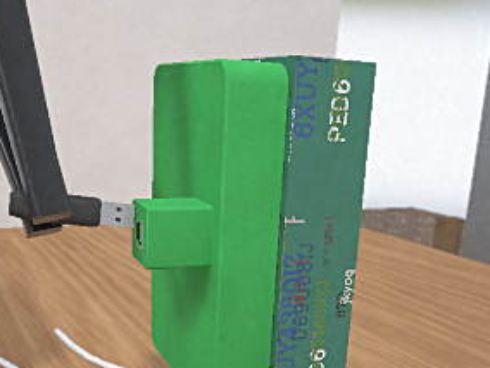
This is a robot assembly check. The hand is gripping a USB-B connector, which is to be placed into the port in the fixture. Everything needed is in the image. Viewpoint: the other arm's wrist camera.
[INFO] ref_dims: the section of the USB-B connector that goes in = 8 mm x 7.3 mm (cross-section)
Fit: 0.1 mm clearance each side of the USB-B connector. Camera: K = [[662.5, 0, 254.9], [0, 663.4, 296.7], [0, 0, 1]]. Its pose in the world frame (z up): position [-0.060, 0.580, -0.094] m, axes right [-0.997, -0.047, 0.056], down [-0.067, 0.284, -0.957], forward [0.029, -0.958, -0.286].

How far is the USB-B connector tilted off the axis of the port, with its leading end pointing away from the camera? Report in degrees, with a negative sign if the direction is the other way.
0
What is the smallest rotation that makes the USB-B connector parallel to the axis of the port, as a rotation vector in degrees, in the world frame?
[-3, 6, 1]
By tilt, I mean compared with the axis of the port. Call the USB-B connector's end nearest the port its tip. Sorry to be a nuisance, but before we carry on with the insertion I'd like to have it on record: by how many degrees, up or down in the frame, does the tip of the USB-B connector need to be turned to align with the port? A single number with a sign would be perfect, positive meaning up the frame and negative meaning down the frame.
+7°
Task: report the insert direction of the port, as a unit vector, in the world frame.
[-0.90, -0.44, 0.00]
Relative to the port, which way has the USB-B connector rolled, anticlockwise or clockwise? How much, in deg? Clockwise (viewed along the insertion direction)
Unclear from this view: somewhere between 20 degrees clockwise and 15 degrees anticlockwise. I'd look again from closer, or from another side.
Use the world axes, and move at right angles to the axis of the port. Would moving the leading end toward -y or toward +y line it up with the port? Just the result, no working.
+y
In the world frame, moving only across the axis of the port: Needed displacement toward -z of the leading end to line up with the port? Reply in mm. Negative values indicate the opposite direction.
4.8
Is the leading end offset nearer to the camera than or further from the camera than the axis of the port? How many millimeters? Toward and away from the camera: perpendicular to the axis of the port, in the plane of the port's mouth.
Can't tell exactly from this view: probably between 3.0 mm nearer and 8.0 mm further. I'd look again from closer, or from another side.
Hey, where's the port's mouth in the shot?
[139, 233]
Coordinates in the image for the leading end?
[132, 216]
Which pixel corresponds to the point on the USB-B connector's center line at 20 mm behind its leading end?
[74, 210]
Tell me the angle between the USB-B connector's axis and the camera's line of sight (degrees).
77 degrees
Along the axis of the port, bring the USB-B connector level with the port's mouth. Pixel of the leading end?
[134, 216]
